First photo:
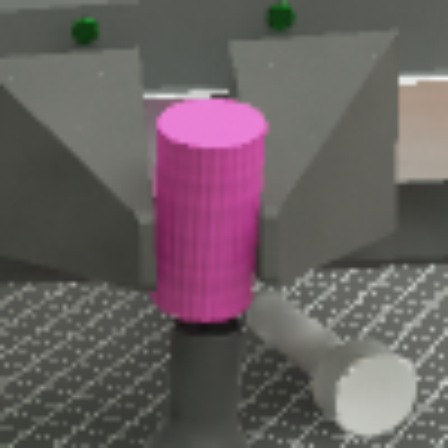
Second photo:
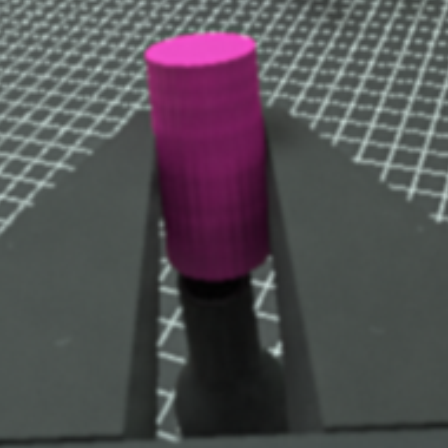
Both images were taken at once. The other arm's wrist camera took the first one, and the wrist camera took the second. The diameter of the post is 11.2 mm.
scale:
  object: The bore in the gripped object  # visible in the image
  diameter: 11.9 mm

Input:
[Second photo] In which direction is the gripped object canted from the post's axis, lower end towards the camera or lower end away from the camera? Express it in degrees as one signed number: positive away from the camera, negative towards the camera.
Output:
-13.5
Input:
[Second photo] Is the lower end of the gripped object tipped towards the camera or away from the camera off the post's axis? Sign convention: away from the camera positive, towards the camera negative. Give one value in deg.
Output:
-13.5
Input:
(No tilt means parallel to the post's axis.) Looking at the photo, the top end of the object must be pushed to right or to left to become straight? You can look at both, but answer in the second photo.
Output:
left
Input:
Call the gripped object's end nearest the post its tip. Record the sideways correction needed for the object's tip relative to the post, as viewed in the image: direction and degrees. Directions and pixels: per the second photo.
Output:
Right, 3.0°
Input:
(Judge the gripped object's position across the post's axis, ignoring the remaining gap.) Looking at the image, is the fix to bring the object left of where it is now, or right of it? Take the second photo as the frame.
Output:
The fix is to bring it left.
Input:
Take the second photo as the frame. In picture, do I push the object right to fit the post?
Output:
No
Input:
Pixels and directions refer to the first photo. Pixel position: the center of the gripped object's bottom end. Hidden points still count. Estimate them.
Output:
[201, 294]
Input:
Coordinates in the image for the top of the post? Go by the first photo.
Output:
[208, 324]
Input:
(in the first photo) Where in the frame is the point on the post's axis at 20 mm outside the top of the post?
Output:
[218, 202]
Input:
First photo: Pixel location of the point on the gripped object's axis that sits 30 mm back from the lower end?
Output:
[211, 124]
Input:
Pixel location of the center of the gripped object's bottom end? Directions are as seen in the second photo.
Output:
[219, 249]
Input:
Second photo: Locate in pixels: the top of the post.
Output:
[213, 276]
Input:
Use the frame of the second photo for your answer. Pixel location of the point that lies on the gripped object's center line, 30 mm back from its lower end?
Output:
[200, 49]
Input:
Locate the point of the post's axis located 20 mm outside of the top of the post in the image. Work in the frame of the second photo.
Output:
[196, 165]
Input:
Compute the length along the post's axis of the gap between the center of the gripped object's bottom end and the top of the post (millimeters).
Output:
5 mm
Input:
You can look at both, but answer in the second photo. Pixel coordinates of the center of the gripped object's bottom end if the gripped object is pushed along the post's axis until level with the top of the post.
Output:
[223, 276]
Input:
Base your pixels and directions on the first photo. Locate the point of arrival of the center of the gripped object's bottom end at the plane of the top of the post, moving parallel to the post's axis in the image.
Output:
[198, 323]
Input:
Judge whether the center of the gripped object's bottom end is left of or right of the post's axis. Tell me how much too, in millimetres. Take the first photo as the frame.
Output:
left, 2 mm
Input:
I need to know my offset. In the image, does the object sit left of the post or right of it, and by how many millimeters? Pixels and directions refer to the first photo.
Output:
Left of it, 2 mm
